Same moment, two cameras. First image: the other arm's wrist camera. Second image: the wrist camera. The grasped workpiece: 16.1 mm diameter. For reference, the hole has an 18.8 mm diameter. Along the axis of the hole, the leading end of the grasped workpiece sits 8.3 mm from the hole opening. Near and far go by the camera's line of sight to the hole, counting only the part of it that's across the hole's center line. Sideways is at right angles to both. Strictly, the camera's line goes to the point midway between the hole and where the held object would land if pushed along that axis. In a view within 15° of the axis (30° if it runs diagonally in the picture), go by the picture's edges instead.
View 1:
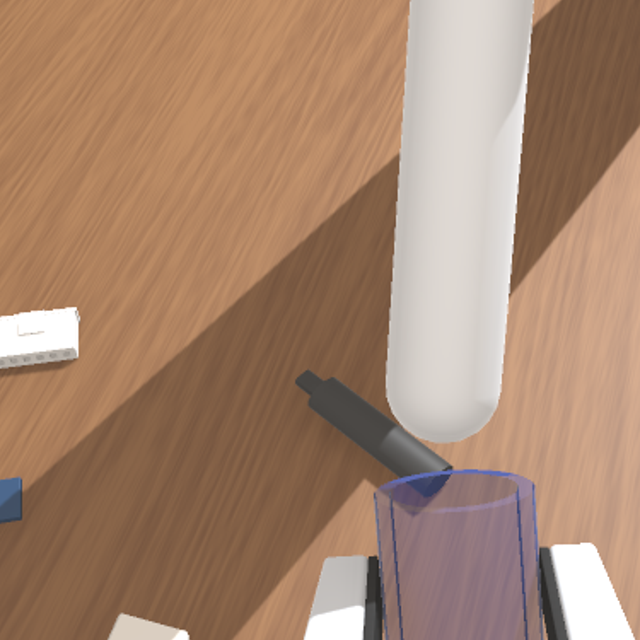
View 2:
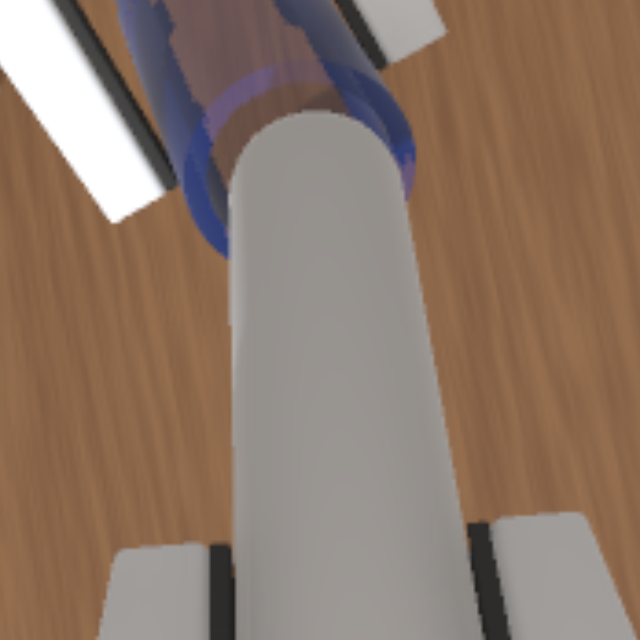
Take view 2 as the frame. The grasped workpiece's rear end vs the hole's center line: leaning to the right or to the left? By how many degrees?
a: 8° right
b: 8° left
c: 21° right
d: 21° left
b
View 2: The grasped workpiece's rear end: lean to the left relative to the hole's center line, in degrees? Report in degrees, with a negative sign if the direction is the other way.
8
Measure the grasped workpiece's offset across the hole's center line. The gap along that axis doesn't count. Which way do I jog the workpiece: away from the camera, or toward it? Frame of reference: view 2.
away
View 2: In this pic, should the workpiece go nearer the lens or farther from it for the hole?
Farther
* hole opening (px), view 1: (453, 489)
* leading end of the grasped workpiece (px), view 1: (438, 439)
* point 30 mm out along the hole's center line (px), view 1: (439, 285)
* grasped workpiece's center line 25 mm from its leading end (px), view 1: (452, 265)
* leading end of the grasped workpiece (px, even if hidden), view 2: (312, 164)
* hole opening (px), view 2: (300, 170)
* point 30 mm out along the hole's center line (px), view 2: (361, 292)
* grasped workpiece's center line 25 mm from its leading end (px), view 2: (323, 274)
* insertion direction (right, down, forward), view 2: [-0.11, -0.36, 0.93]
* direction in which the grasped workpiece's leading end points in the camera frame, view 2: [0.04, -0.39, 0.92]
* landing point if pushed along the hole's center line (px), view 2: (297, 134)
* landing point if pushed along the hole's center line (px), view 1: (443, 496)
